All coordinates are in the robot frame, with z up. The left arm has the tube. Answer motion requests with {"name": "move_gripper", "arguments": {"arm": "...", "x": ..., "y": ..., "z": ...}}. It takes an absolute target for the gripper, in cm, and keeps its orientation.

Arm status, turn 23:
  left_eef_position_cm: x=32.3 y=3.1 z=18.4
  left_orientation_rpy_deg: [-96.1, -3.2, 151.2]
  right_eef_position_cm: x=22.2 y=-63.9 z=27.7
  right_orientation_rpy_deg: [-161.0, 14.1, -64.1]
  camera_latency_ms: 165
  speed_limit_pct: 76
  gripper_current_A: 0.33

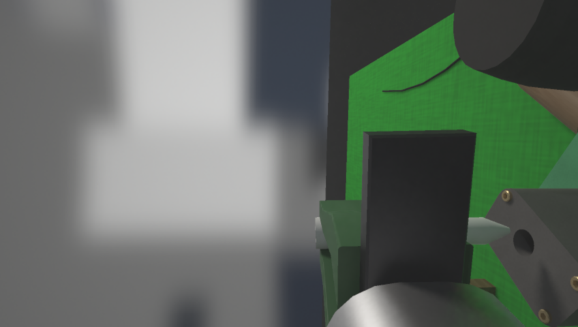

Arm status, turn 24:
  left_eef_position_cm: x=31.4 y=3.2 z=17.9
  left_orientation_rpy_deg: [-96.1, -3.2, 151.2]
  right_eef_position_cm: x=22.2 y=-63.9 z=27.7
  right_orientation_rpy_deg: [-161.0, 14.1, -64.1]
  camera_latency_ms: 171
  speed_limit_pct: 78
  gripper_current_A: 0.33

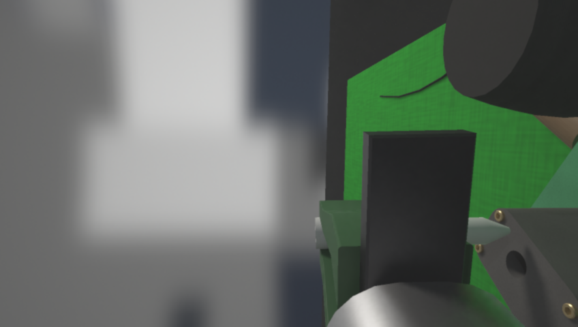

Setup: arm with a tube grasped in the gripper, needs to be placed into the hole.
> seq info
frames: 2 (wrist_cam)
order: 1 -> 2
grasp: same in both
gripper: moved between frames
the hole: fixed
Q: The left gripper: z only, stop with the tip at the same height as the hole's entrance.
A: {"name": "move_gripper", "arguments": {"arm": "left", "x": 31.4, "y": 3.2, "z": 17.2}}
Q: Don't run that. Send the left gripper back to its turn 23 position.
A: {"name": "move_gripper", "arguments": {"arm": "left", "x": 32.3, "y": 3.1, "z": 18.4}}
